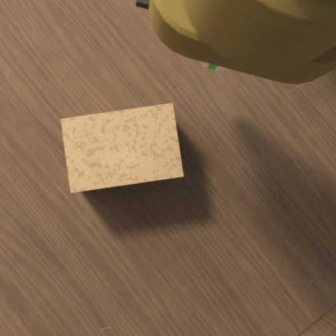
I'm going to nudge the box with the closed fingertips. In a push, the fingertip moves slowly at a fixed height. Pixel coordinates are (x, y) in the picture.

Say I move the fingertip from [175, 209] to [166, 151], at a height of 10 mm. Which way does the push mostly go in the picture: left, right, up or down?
up

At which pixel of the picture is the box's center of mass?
[122, 149]

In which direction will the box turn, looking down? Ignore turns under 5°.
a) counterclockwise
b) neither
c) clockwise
a
